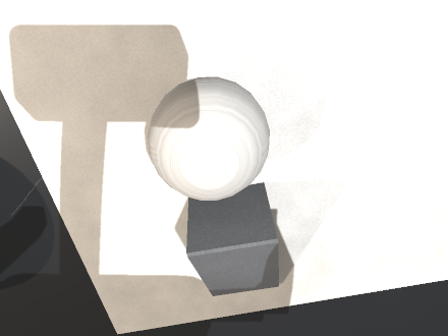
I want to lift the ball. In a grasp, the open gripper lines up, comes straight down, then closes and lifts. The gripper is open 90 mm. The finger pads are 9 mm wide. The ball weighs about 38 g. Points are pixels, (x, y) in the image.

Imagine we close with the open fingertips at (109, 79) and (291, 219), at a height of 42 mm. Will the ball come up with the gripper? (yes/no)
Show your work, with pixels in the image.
Way in: clear.
The fingers overlap it by 8 mm from their tips.
They meet a corner or a slope.
That's too steep for friction to hold.
Answer: no
